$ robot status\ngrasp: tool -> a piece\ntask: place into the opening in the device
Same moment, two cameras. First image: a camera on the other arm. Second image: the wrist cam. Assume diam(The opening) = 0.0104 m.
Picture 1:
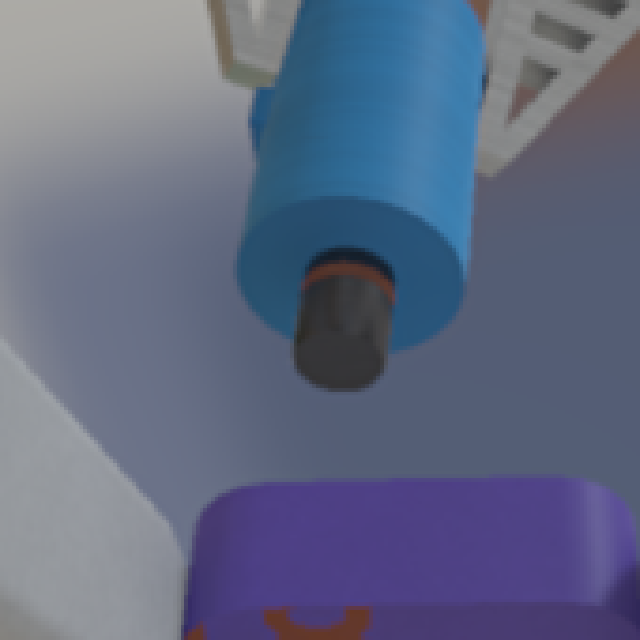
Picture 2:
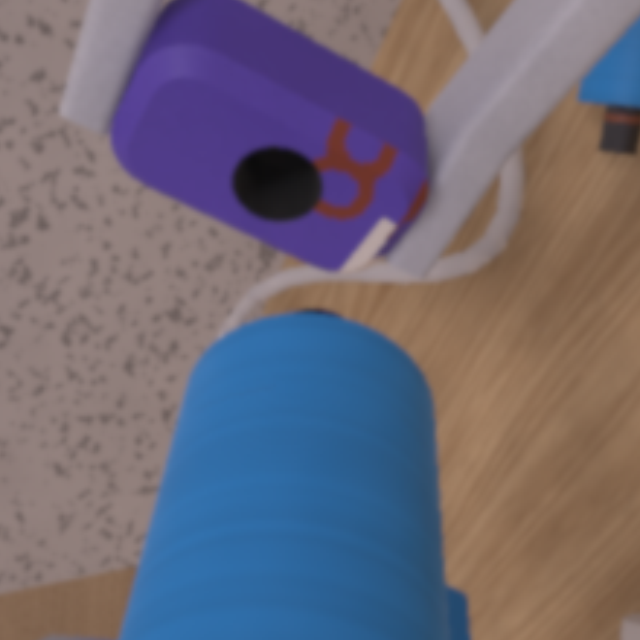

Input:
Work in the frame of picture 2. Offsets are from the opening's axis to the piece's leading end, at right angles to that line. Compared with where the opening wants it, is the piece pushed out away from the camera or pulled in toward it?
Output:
Pushed out
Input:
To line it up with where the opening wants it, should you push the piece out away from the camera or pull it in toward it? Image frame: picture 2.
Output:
Pull in
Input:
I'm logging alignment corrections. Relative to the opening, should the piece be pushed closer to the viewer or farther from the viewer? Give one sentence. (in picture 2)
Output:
It should be pushed closer to the viewer.
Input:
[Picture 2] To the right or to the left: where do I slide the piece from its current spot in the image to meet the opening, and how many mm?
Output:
To the left, 6.1 mm
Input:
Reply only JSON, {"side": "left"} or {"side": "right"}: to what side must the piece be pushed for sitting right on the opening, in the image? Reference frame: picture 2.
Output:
{"side": "left"}
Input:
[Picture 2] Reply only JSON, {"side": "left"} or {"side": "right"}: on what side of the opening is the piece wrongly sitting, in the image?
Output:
{"side": "right"}
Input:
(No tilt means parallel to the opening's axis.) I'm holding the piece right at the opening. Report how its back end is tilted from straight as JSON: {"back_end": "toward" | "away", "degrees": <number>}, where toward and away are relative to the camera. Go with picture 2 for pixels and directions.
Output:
{"back_end": "toward", "degrees": 9}
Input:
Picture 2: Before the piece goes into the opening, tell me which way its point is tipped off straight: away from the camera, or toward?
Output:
Away
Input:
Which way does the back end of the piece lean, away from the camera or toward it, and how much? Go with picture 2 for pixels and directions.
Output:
Toward the camera, 9 degrees.
